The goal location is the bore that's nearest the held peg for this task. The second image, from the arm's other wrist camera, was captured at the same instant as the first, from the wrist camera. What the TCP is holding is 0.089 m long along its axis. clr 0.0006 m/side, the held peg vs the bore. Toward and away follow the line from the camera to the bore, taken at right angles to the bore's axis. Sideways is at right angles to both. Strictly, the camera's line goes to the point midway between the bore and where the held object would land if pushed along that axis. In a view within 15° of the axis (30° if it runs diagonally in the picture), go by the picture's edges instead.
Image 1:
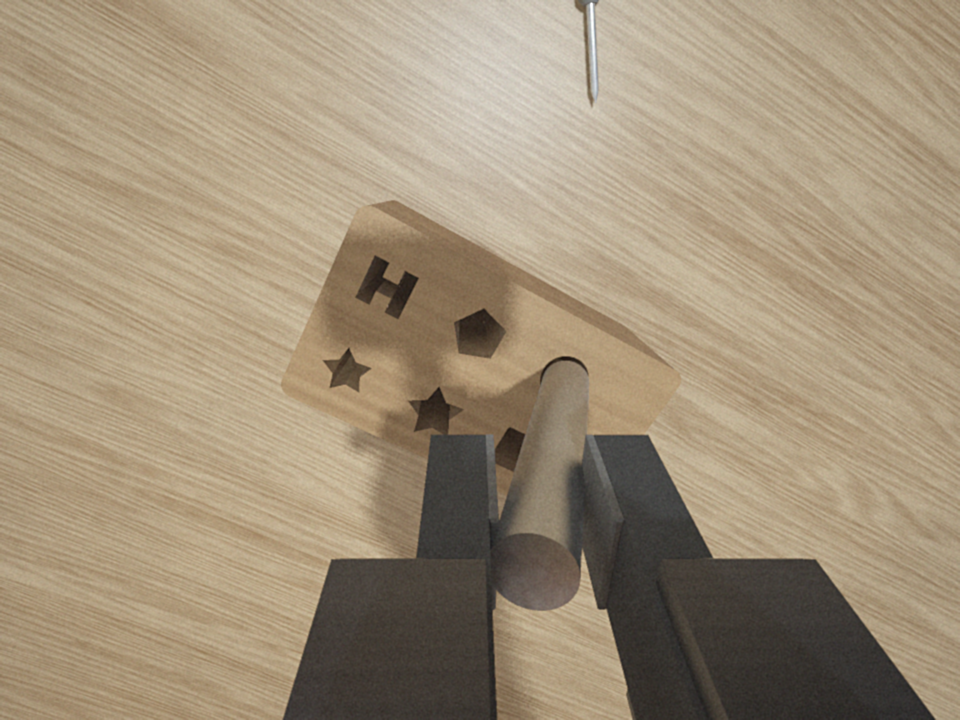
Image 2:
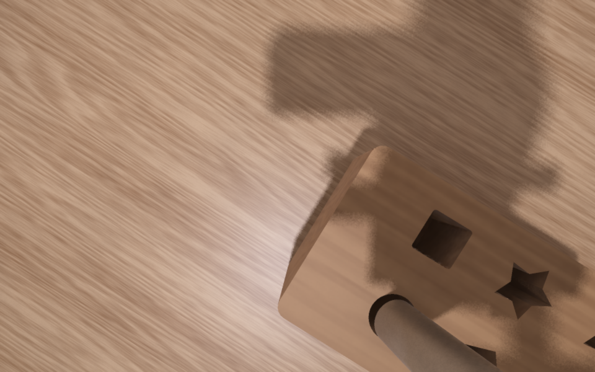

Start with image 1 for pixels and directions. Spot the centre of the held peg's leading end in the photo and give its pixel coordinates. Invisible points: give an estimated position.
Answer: [565, 382]
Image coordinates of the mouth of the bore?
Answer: [564, 378]
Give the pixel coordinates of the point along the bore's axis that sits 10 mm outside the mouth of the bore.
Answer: [570, 390]
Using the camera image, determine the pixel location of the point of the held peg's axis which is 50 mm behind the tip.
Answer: [552, 456]
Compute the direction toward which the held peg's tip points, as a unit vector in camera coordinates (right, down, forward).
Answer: [0.24, -0.31, 0.92]
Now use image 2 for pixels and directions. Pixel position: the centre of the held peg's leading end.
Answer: [395, 321]
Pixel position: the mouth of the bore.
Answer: [392, 317]
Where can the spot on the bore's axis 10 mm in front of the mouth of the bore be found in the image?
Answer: [399, 329]
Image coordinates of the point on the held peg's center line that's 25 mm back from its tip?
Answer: [440, 361]
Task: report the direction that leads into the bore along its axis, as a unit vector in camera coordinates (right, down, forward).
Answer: [0.04, -0.02, 1.00]
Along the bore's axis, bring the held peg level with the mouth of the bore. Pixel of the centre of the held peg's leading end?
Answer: [393, 317]
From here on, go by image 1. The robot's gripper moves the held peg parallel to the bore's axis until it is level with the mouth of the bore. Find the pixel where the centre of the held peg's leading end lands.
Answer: [563, 378]
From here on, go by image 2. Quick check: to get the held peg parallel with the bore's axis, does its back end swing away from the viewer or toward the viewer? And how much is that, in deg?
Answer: toward, 10°
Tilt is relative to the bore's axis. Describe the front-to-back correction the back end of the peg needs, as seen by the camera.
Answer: Leaning toward the camera
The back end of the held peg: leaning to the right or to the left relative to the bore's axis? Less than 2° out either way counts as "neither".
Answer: right
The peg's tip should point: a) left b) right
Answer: b
